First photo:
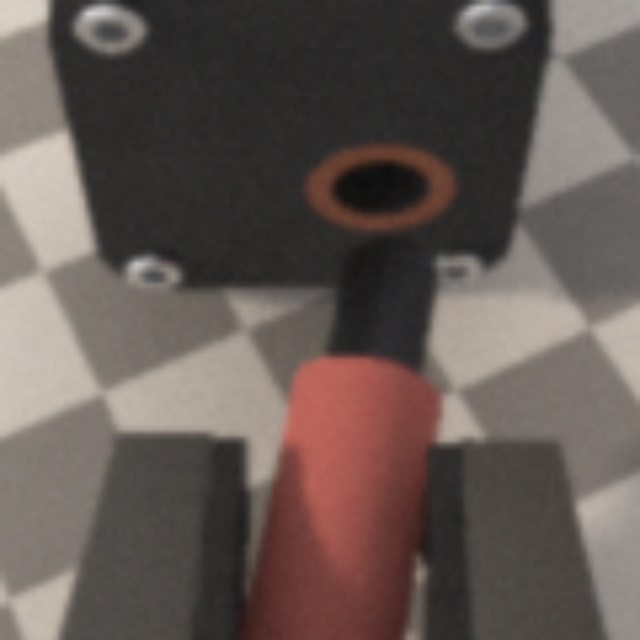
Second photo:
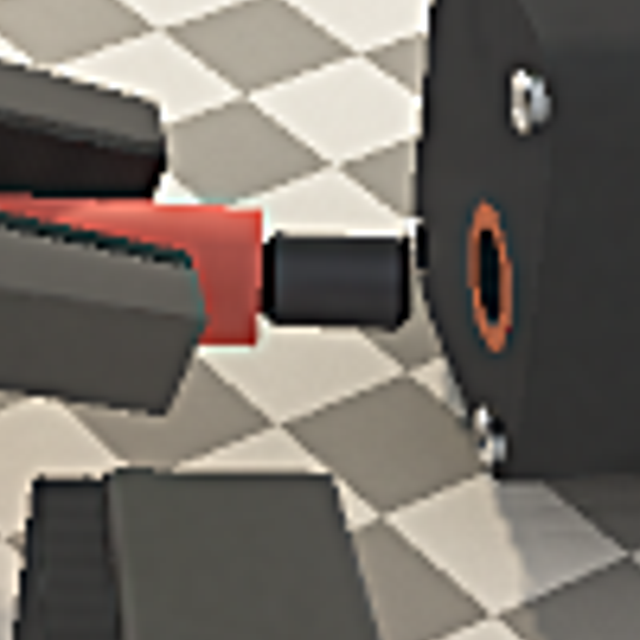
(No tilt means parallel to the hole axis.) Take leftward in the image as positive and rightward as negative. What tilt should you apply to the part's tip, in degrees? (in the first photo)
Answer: 12°
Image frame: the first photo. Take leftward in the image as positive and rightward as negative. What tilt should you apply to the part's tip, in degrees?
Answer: 12°
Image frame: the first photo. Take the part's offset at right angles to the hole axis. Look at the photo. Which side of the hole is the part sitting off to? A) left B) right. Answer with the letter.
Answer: B
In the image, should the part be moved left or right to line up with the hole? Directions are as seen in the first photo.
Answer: Left
